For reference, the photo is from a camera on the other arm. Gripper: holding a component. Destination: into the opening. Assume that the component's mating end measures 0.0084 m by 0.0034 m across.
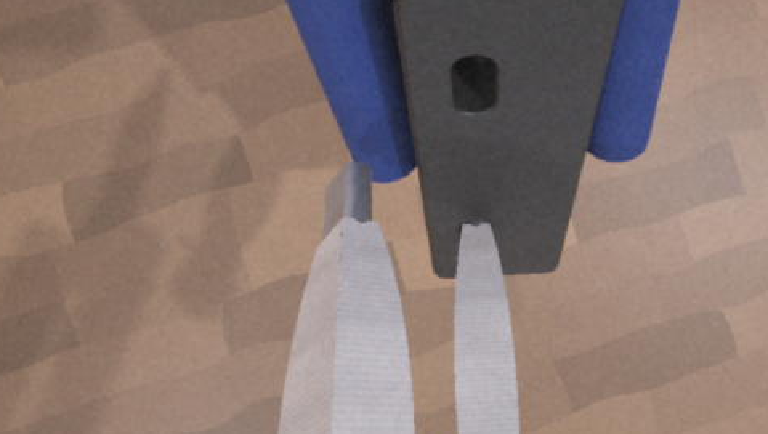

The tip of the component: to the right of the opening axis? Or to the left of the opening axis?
left

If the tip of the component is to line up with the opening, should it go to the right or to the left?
right

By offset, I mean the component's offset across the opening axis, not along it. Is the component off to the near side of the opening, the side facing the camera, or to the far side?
far

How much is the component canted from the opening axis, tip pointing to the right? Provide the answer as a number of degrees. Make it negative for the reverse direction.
-2

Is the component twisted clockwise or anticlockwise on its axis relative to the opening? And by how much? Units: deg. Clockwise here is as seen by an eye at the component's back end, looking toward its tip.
30° clockwise

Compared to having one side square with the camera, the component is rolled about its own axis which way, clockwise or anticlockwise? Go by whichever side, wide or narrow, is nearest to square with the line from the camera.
clockwise
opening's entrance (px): [474, 87]
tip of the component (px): [348, 179]
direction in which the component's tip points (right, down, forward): [-0.09, -0.80, 0.60]
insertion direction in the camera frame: [-0.05, -0.80, 0.60]
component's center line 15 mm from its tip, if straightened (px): [338, 311]
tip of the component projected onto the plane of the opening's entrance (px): [349, 156]
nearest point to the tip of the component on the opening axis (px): [475, 111]
